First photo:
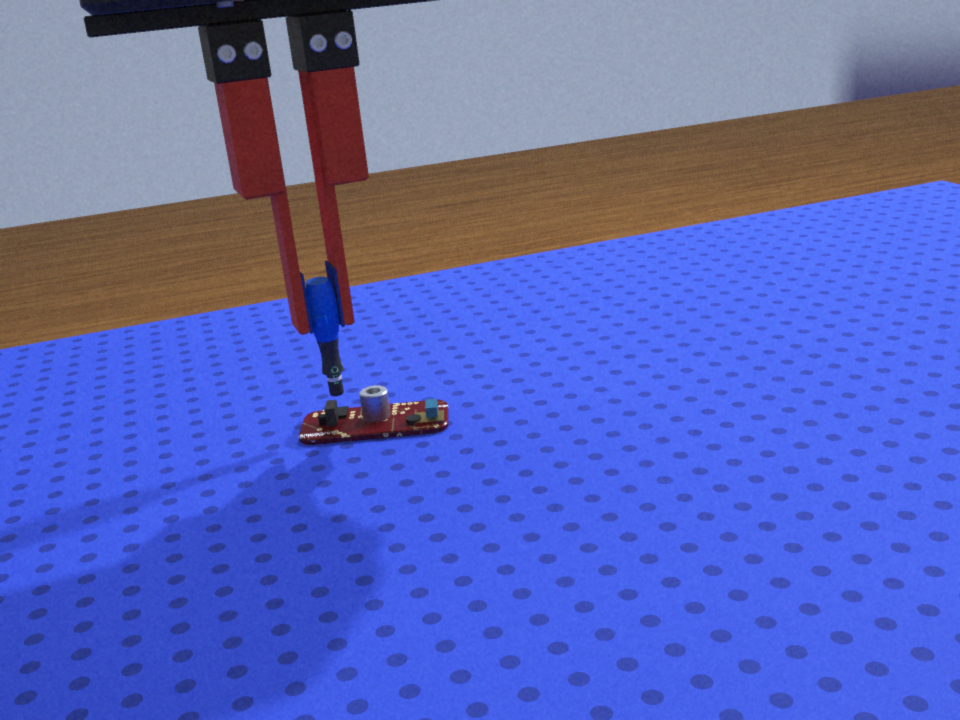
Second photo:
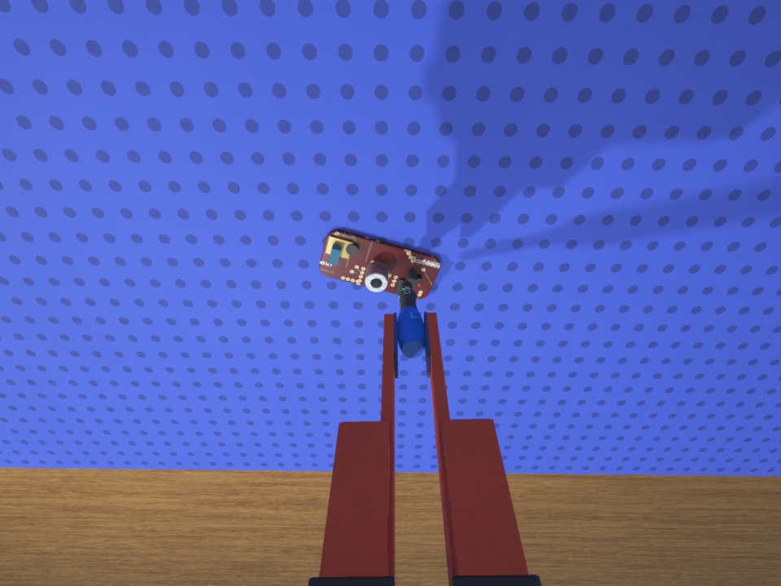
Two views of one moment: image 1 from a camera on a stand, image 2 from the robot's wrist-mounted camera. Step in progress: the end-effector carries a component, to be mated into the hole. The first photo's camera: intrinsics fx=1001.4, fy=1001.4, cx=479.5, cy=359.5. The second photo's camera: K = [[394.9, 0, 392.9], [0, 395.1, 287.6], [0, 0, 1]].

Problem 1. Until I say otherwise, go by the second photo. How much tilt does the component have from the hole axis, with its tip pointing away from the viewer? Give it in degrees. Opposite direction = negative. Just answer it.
5
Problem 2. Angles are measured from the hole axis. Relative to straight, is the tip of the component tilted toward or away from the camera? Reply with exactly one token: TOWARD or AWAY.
AWAY
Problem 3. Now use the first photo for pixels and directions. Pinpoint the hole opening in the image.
(373, 390)
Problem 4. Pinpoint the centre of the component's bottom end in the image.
(336, 393)
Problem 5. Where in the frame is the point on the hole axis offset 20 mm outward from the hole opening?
(365, 339)
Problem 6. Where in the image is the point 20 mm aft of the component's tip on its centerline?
(328, 343)
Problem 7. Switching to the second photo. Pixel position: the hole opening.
(376, 283)
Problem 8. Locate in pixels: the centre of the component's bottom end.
(406, 285)
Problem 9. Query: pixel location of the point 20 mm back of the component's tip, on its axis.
(408, 311)
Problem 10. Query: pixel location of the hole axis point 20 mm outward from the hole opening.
(374, 311)
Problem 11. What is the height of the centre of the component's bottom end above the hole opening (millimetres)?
2
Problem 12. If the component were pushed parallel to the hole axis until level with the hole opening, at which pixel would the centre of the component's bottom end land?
(406, 282)
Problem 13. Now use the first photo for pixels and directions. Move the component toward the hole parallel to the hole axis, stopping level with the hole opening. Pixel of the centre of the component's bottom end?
(337, 398)
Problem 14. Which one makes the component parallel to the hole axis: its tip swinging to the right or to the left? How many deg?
1 degree left
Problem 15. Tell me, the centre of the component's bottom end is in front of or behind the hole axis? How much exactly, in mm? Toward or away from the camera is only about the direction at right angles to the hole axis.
2 mm in front
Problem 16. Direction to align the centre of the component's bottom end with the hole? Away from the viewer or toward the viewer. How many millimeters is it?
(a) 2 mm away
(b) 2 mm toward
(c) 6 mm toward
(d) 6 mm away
a
